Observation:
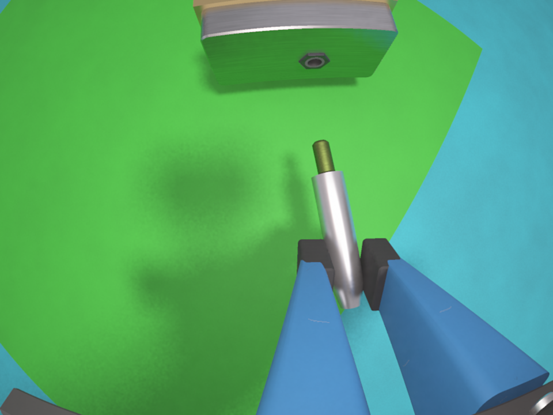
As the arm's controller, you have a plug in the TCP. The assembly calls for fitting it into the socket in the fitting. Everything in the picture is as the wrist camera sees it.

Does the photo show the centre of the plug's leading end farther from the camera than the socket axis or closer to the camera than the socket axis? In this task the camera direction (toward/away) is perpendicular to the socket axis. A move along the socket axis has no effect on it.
Closer
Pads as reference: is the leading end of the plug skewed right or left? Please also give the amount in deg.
11° left
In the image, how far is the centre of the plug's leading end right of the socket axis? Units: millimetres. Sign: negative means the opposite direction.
-2.1
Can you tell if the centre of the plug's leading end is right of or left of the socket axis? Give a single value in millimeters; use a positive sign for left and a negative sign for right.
2.1
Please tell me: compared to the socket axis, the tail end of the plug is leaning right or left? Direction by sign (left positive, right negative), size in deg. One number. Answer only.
-5
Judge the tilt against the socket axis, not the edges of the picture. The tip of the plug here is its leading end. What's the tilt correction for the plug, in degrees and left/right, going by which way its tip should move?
5° right
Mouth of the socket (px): [314, 62]
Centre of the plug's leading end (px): [319, 141]
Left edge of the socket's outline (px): [307, 63]
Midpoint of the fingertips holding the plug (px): [341, 259]
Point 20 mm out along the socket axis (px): [321, 108]
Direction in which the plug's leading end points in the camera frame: [-0.18, -0.98, 0.08]
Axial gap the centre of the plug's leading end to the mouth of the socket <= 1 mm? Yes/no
No
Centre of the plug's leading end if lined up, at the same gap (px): [327, 149]
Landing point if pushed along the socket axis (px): [306, 47]
